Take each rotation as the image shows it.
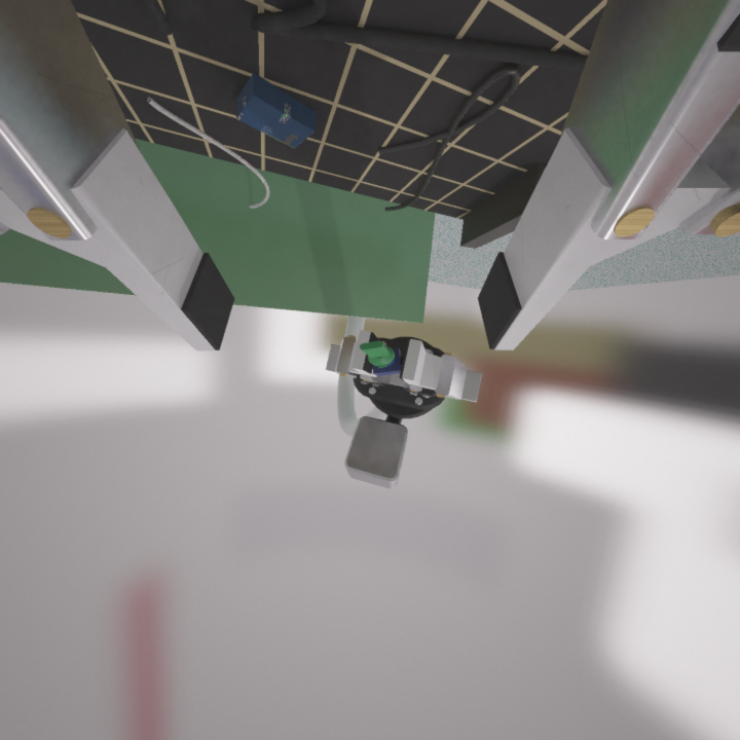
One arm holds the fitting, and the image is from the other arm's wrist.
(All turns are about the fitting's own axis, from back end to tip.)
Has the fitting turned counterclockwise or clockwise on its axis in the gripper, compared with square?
counterclockwise
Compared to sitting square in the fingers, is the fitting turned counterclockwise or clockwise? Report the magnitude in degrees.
counterclockwise, 19 degrees
